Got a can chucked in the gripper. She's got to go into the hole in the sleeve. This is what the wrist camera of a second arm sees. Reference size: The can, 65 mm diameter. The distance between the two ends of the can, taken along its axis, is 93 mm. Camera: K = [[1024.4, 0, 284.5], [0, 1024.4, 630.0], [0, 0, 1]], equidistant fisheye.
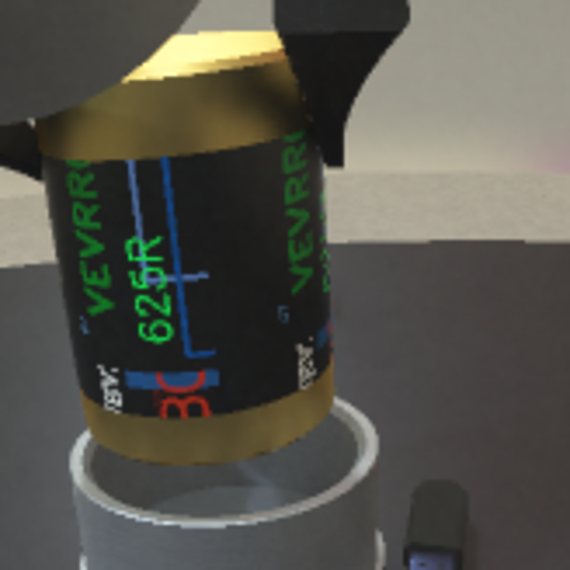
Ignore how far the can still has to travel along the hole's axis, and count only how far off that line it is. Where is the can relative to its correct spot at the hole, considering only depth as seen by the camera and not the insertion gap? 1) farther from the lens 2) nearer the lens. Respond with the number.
1

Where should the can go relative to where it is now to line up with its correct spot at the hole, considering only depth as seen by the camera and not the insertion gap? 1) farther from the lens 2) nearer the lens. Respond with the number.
2
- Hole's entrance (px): [223, 442]
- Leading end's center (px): [210, 407]
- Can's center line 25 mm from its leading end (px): [200, 319]
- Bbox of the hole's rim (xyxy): [89, 387, 358, 512]
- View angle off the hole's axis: 63°
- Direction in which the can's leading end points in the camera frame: [0.07, 0.77, 0.63]
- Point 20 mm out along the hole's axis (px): [218, 371]
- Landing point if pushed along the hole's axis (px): [211, 427]
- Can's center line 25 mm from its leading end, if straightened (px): [203, 318]
